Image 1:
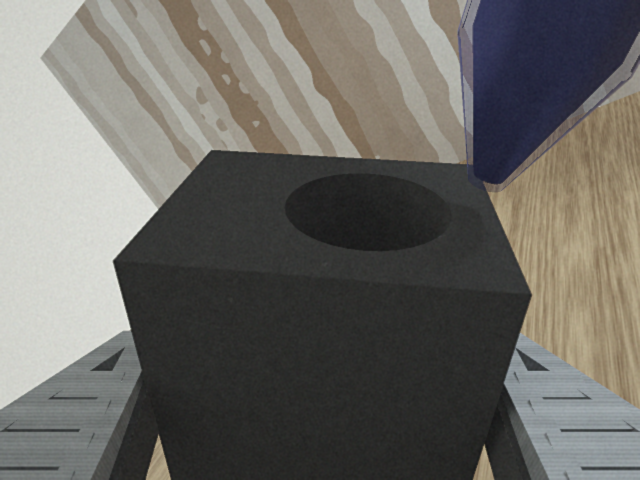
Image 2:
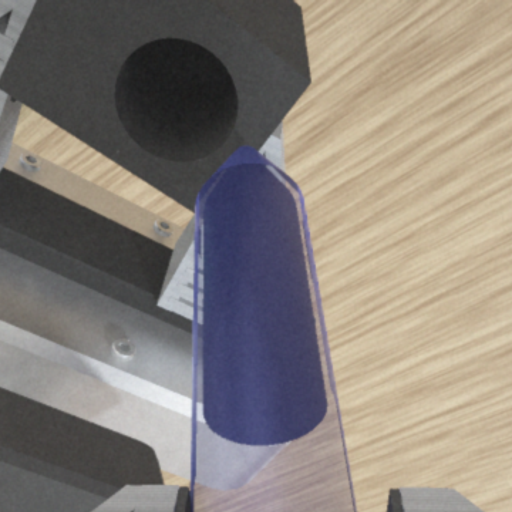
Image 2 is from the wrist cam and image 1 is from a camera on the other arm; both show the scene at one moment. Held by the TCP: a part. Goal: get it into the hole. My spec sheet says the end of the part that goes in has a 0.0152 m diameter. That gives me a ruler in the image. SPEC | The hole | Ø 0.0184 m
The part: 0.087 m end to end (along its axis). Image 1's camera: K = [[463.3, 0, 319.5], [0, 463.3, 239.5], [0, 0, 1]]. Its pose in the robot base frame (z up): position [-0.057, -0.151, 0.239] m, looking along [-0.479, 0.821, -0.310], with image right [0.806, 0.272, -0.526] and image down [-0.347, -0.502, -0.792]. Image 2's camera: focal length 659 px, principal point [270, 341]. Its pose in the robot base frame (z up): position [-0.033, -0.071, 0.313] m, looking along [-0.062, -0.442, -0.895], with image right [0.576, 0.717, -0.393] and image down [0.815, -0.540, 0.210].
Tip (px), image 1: [485, 182]
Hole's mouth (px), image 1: [367, 206]
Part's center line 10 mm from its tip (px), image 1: [524, 91]
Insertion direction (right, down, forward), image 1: [-0.01, 0.85, 0.52]
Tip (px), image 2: [246, 156]
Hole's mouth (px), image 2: [176, 103]
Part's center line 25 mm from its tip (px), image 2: [254, 265]
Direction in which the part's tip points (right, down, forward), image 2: [-0.07, -0.74, 0.67]
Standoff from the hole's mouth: 3 mm
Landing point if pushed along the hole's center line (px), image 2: [246, 147]
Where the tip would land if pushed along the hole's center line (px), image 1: [479, 211]
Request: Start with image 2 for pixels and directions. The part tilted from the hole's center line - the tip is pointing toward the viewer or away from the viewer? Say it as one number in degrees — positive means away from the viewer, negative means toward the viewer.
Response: -7
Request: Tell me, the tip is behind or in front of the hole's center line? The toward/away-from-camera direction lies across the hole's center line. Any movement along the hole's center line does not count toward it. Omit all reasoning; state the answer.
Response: Behind
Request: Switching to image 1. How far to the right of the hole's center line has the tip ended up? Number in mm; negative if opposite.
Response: 12
